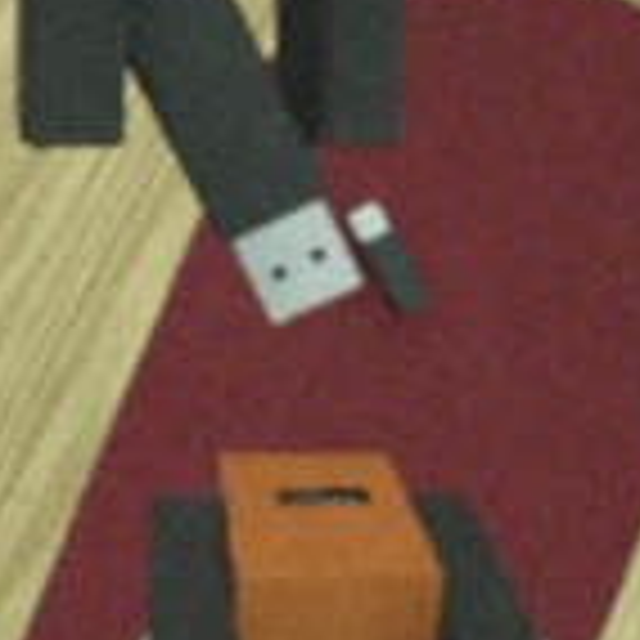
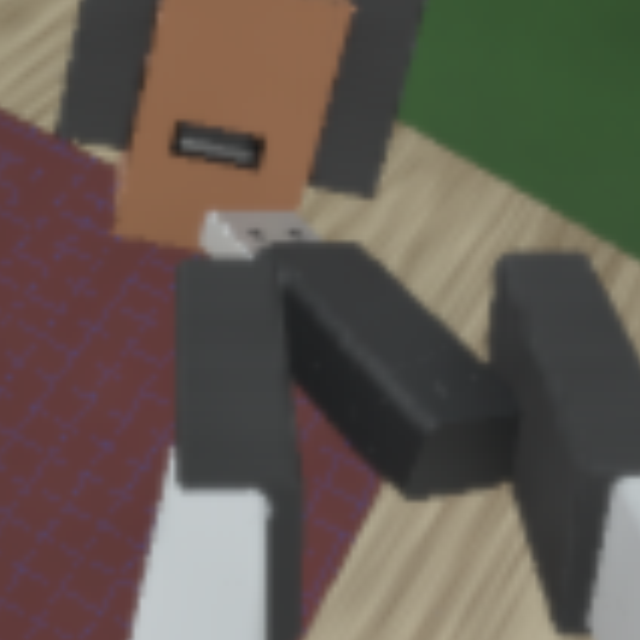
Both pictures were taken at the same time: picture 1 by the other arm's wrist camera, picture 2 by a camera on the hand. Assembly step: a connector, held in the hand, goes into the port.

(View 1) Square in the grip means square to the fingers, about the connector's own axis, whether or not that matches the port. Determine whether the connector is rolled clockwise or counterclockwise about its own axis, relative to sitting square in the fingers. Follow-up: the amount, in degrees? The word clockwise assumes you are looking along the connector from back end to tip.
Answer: 16.9 deg clockwise
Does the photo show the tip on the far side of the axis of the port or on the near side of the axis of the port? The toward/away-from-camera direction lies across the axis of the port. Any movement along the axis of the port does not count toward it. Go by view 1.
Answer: Near side
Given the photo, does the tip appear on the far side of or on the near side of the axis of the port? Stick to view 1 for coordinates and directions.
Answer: Near side
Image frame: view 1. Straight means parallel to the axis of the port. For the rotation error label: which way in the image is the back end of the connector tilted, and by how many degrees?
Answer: Left, 27.0°
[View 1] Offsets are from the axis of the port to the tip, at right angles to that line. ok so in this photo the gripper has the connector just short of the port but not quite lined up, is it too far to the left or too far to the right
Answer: too far to the left
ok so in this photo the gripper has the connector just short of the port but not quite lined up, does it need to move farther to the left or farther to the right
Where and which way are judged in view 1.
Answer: farther to the right
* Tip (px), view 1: [316, 301]
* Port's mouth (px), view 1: [323, 496]
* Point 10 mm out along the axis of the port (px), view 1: [327, 427]
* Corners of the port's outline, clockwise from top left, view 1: [275, 489], [366, 488], [373, 504], [278, 504]
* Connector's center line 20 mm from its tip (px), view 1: [246, 158]
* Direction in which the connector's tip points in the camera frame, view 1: [0.45, 0.84, 0.31]
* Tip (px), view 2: [246, 226]
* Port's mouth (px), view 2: [217, 145]
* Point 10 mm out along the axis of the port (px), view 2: [220, 174]
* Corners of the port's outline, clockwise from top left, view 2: [175, 119], [268, 137], [259, 172], [167, 154]
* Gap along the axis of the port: 27 mm
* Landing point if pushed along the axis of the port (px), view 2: [236, 142]
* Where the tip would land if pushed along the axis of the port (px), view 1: [307, 499]
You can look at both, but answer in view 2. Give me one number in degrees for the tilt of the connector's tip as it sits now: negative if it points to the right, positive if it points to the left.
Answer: +24.5°
